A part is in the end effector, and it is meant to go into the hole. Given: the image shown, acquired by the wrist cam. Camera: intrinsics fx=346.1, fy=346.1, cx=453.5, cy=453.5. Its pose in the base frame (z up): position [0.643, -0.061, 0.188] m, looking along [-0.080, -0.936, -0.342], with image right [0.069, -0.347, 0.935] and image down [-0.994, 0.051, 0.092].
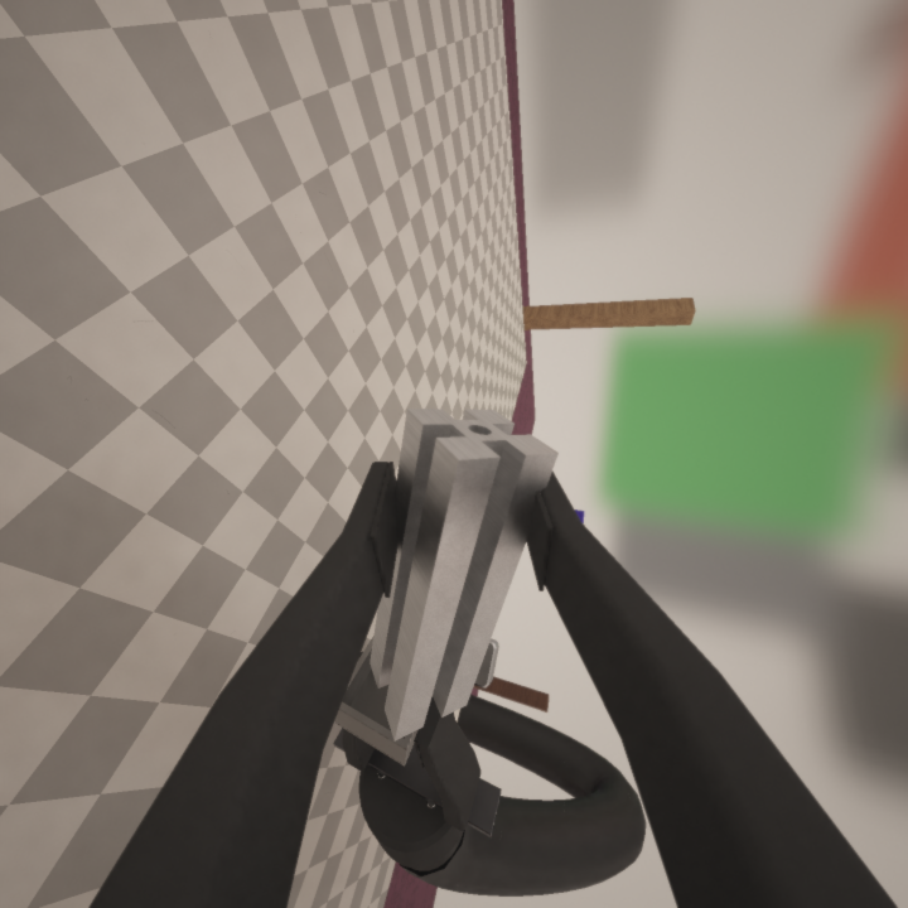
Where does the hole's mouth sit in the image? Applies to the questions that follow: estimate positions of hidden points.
[390, 681]
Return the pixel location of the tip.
[416, 683]
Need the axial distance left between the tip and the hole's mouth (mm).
15
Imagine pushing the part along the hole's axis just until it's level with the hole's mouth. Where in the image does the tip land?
[415, 698]
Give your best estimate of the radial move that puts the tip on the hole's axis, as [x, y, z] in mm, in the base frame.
[3.5, -0.2, -12.2]
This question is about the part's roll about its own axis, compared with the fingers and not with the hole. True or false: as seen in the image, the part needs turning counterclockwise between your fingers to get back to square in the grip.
False
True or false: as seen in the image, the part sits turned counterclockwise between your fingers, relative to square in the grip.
True
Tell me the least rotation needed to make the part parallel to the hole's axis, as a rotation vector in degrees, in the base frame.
[-3, -1, 11]
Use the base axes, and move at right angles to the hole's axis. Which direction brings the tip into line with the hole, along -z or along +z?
-z
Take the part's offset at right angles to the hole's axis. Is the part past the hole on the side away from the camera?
No
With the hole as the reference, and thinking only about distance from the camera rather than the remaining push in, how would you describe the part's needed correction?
Further from the camera
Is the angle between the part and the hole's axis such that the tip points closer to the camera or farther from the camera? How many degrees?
10° closer
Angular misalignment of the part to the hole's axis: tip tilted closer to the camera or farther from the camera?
Closer
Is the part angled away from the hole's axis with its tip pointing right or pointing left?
Left
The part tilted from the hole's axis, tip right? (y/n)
No
